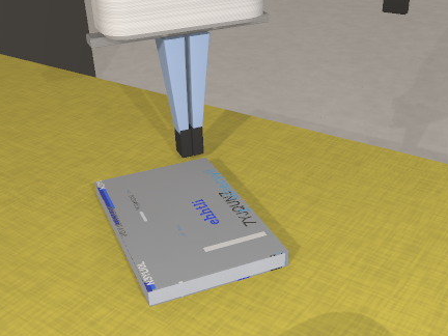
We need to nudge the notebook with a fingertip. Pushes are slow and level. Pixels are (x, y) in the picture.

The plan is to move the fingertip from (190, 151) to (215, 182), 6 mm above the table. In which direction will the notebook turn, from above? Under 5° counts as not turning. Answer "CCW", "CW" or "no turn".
CW
